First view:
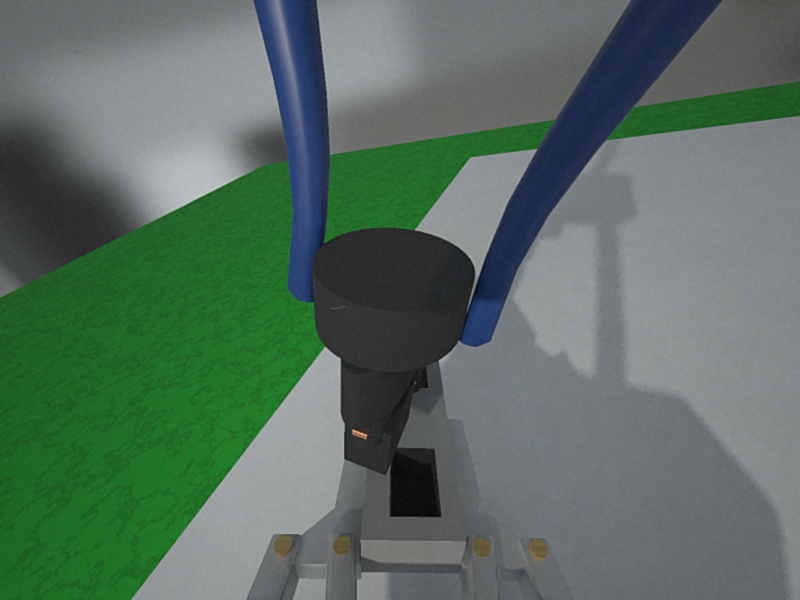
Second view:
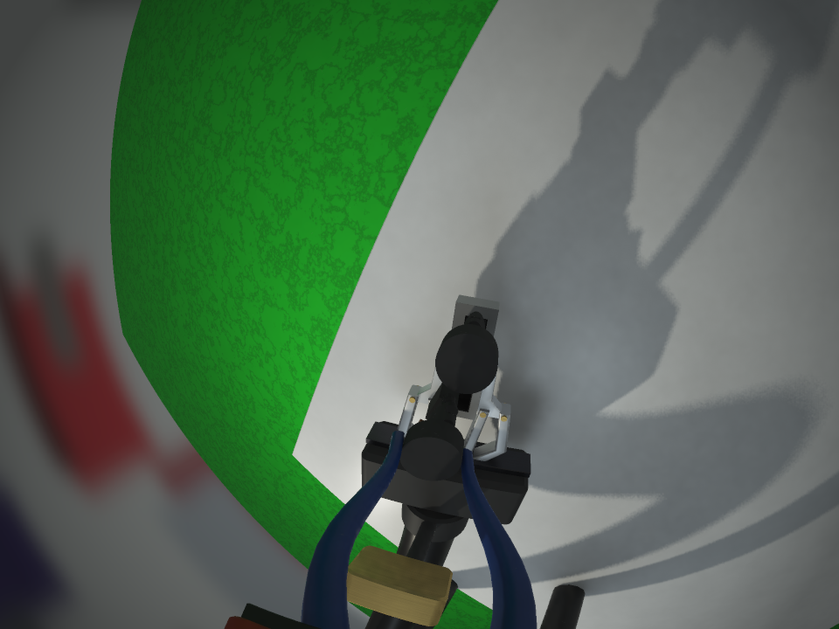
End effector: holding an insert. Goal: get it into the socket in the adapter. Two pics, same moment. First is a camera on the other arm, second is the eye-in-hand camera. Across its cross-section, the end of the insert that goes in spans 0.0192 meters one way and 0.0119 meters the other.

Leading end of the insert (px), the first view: (378, 439)
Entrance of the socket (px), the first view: (413, 479)
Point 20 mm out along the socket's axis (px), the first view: (418, 431)
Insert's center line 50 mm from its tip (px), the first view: (392, 291)
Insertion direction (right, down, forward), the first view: [-0.04, 0.86, 0.50]
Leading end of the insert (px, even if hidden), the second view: (444, 395)
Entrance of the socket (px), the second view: (461, 397)
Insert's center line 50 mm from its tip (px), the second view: (432, 450)
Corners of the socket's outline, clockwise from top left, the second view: (454, 383), (473, 387), (467, 411), (449, 407)
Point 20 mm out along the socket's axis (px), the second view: (457, 414)
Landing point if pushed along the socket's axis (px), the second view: (447, 387)
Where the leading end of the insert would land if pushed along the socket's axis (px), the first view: (377, 460)

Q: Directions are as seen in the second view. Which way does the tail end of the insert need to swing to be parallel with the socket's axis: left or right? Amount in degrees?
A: Left, 3°

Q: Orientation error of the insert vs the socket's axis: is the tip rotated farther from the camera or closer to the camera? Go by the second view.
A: Closer

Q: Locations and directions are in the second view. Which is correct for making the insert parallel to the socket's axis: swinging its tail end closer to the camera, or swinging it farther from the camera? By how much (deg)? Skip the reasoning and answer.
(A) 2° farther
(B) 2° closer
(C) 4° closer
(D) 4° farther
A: C

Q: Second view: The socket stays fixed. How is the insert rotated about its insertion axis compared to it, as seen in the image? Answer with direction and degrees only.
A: clockwise 19 degrees

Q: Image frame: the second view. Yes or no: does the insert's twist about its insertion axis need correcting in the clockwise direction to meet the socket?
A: No

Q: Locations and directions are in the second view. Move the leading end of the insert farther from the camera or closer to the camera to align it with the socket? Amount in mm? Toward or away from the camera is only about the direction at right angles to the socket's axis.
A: Farther, 5 mm

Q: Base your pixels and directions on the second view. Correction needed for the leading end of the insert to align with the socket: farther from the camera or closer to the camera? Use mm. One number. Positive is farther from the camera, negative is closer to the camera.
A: 5

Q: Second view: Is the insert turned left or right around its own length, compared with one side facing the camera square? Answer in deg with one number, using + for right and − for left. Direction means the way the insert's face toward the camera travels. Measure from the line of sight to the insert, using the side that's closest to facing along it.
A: 17

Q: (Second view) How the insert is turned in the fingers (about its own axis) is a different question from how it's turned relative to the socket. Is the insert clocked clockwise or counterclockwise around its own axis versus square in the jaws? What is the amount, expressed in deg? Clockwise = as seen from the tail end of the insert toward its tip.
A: Clockwise, 8°
